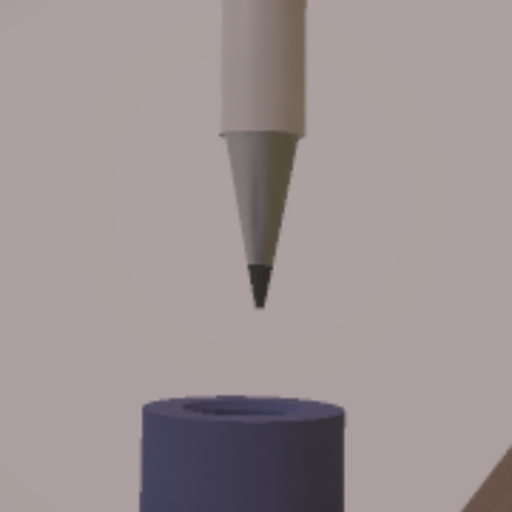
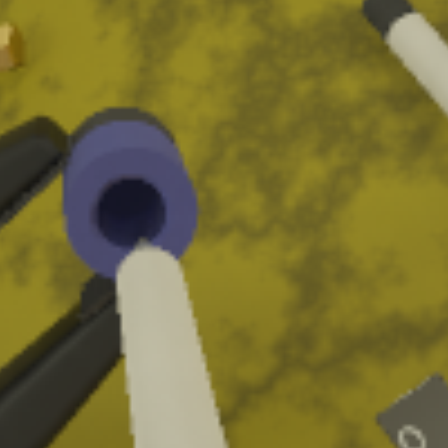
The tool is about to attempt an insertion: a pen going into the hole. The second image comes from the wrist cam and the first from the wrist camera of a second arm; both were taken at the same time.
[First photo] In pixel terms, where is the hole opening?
[243, 407]
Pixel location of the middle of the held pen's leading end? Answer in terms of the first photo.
[259, 308]
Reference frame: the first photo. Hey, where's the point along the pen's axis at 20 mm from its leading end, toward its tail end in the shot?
[261, 149]
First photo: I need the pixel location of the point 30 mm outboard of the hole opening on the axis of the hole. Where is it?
[248, 166]
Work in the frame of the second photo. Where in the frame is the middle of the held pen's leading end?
[142, 240]
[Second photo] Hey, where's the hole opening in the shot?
[131, 215]
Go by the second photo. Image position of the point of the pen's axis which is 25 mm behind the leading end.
[150, 287]
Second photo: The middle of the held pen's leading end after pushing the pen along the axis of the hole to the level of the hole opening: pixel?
[138, 221]
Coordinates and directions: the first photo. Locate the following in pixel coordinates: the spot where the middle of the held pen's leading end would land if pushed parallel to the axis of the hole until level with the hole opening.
[258, 407]
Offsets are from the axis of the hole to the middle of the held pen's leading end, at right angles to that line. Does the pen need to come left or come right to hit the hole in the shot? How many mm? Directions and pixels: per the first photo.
Left, 1.8 mm
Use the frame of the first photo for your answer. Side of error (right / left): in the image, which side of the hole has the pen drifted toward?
Right
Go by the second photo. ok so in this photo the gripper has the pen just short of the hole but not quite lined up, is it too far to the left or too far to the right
too far to the right
